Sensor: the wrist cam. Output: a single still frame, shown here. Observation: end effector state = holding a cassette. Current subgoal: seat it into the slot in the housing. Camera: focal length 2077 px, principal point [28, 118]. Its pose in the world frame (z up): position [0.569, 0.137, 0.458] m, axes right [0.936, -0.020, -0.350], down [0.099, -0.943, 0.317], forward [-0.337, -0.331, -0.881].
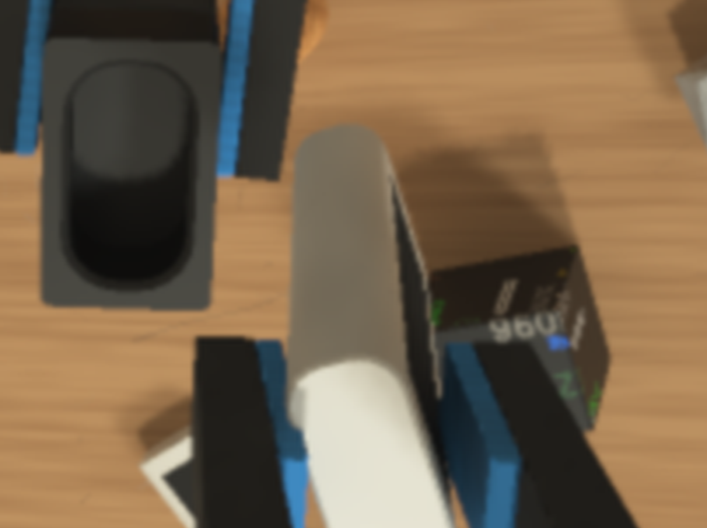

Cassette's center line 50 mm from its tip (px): [371, 444]
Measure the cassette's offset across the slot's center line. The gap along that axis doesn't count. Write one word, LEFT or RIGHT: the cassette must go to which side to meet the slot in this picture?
LEFT
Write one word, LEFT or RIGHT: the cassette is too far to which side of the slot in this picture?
RIGHT
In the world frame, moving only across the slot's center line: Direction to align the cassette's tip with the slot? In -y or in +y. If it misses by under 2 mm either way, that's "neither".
neither
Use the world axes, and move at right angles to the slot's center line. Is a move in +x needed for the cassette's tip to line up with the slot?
No
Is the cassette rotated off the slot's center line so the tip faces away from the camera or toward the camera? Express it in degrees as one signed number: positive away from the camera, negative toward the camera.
1
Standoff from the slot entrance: 12 mm
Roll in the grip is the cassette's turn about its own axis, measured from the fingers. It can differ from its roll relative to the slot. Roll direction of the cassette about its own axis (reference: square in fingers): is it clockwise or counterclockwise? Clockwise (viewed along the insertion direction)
Counterclockwise
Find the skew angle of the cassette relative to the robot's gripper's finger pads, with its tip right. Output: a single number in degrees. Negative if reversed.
7
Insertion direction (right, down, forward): [0.06, -0.33, 0.94]
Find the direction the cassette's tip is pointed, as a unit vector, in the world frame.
[-0.22, 0.00, -0.97]
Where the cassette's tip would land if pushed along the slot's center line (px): [350, 180]
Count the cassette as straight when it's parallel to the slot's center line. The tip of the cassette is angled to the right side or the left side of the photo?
It is angled to the right side.
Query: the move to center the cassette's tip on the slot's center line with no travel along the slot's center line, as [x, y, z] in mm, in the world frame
[-23.7, 0.2, 7.3]
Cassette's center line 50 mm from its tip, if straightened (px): [415, 446]
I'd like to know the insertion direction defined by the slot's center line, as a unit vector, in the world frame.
[-0.30, 0.00, -0.96]
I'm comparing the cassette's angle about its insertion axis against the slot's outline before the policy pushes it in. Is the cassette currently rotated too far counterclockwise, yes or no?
Yes.
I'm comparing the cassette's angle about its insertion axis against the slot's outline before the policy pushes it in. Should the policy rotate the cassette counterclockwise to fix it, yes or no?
No.
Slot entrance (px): [128, 178]
